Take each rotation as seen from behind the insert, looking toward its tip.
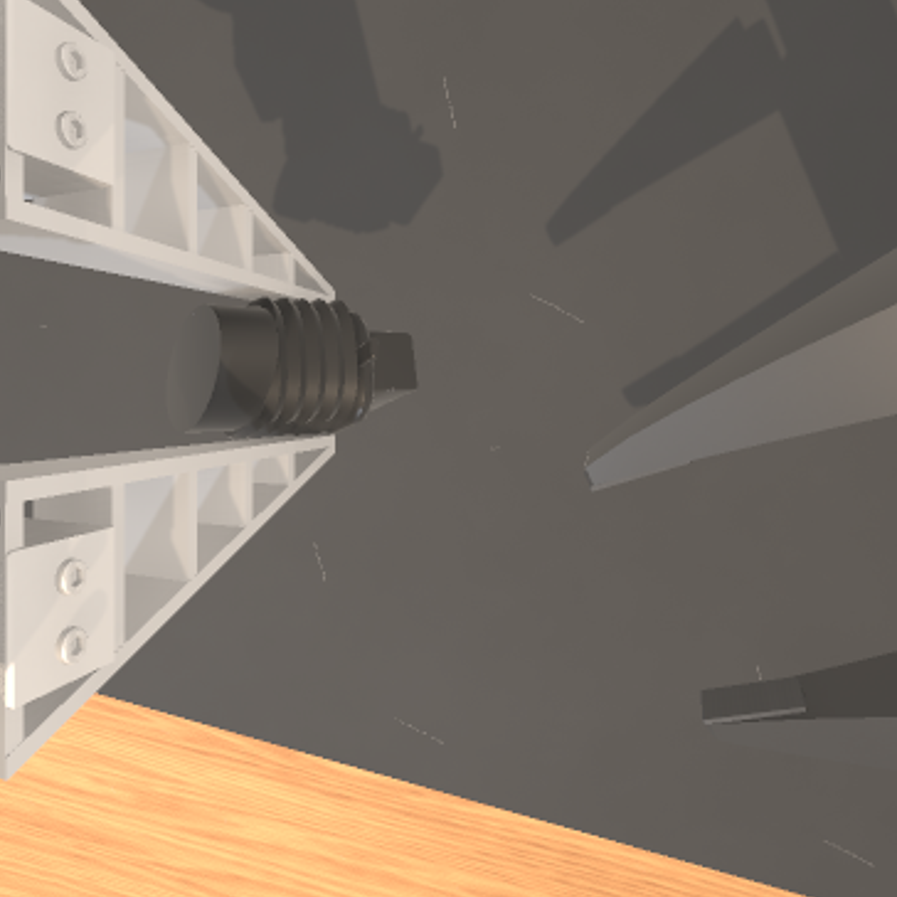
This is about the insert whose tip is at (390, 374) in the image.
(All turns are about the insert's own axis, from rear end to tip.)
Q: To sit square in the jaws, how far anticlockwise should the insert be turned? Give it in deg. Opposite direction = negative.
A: -13

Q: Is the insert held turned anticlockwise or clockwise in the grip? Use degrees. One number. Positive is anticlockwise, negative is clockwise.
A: 13
